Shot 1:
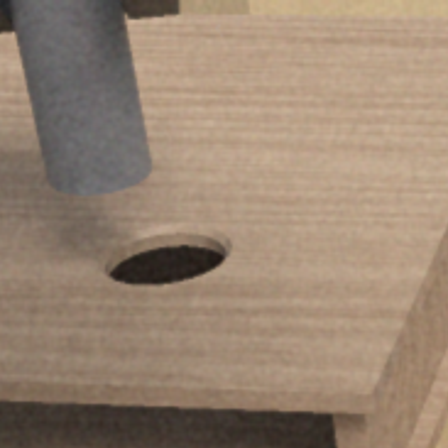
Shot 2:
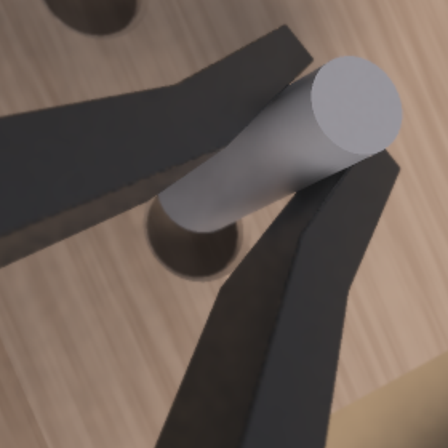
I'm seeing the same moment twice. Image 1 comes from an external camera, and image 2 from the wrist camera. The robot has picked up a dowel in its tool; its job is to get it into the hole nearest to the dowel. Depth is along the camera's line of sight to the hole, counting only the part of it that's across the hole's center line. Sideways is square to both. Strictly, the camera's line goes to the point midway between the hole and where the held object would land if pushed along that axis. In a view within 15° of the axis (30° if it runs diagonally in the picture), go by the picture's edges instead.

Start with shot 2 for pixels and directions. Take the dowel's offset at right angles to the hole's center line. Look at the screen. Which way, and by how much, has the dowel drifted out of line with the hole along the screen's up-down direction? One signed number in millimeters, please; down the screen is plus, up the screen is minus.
-3.7 mm
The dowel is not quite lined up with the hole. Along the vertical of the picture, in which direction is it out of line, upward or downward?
Upward
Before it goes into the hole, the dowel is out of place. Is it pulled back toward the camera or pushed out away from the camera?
Pulled back
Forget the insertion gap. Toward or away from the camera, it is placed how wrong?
Too much toward the camera
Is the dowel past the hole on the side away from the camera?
No
